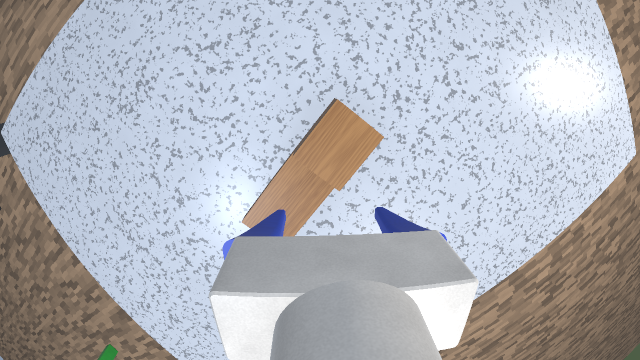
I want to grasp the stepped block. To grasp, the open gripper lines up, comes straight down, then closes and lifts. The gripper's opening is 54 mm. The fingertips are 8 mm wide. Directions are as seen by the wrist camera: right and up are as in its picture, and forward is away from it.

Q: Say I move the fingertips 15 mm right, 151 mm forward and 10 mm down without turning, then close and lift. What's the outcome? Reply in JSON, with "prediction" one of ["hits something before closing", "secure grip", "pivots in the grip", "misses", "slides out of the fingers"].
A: {"prediction": "hits something before closing"}
